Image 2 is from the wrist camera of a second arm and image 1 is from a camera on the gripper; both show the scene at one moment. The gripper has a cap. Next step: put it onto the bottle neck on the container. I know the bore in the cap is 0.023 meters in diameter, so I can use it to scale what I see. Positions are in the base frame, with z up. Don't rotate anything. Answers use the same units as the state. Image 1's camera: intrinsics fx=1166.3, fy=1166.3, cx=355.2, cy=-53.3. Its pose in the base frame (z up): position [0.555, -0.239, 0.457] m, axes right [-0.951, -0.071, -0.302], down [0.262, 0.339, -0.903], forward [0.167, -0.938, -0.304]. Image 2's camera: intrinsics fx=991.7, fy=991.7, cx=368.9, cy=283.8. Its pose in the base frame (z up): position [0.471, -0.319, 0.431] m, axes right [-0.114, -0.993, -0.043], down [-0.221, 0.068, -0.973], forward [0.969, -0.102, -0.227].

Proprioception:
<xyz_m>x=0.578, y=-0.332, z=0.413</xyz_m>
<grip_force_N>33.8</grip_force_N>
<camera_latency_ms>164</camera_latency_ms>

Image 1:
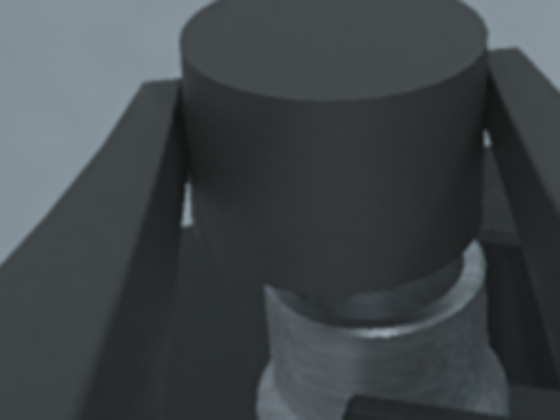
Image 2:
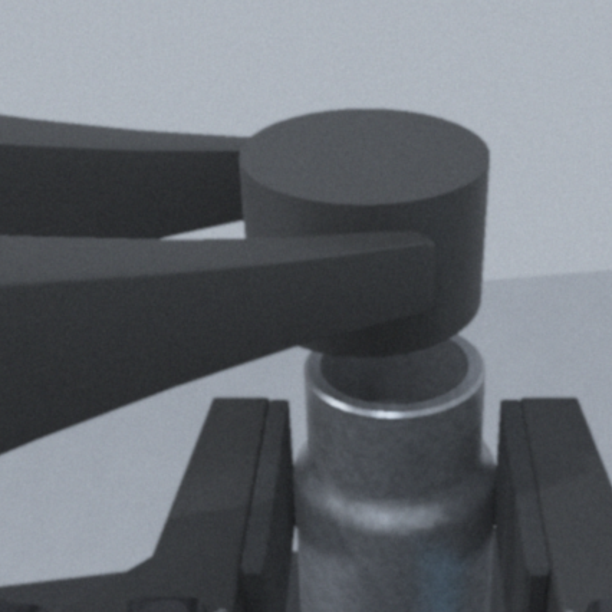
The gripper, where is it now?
x=0.578, y=-0.332, z=0.413
